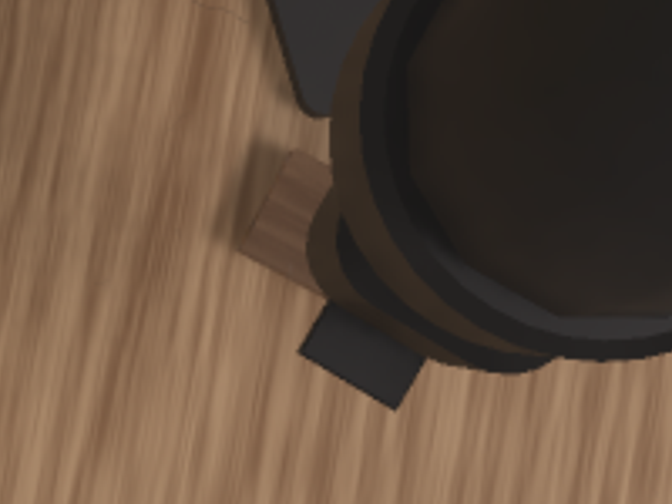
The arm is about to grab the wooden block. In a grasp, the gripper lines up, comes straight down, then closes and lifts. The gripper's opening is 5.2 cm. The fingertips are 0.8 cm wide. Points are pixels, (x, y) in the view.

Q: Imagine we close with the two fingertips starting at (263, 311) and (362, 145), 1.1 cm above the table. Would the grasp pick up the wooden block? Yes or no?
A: Yes
